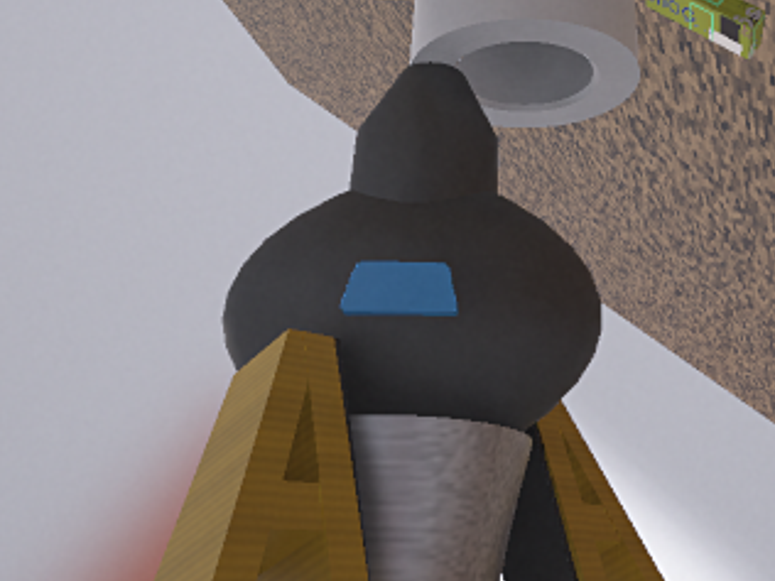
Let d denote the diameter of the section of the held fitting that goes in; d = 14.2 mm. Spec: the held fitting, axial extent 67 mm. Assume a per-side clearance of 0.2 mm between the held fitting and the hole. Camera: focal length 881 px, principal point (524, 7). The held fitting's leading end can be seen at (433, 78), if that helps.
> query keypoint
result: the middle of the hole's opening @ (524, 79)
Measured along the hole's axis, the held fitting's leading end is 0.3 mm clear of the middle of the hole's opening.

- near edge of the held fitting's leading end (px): (432, 61)
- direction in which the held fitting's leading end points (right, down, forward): [0.01, -0.82, 0.57]
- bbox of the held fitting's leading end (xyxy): [400, 62, 466, 94]
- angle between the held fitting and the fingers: 20°
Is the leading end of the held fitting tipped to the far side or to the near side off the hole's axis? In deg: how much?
far side, 2°
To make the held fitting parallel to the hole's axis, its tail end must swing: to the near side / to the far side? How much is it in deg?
far side, 2°
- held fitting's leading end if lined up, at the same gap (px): (524, 81)
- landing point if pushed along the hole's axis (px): (433, 76)
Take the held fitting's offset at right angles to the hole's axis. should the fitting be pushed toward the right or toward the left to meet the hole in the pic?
toward the right
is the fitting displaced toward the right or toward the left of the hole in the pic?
toward the left
